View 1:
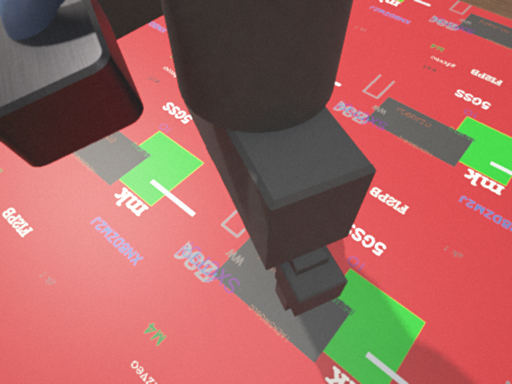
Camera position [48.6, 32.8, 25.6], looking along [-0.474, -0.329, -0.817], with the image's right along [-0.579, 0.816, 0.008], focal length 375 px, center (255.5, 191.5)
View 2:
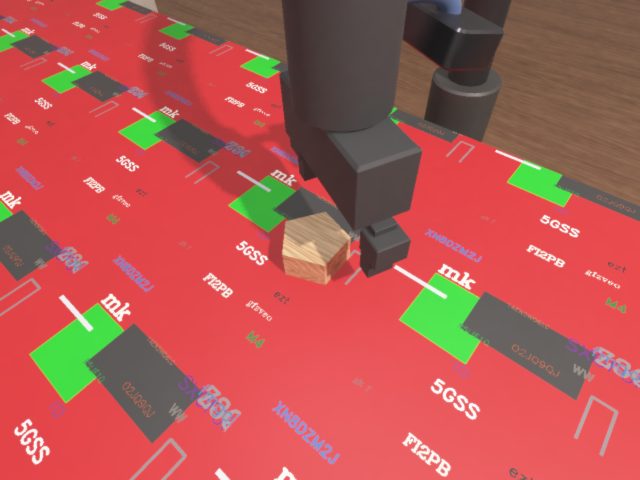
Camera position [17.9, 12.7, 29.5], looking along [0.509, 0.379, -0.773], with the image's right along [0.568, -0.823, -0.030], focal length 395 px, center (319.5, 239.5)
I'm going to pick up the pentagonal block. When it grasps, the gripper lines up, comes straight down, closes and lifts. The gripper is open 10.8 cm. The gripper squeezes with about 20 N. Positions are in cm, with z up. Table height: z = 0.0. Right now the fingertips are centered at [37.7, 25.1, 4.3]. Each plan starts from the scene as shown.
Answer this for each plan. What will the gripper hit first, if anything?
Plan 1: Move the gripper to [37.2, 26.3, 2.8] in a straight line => Nothing
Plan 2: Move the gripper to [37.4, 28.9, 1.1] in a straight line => The pentagonal block
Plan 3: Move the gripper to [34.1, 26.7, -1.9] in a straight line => The table
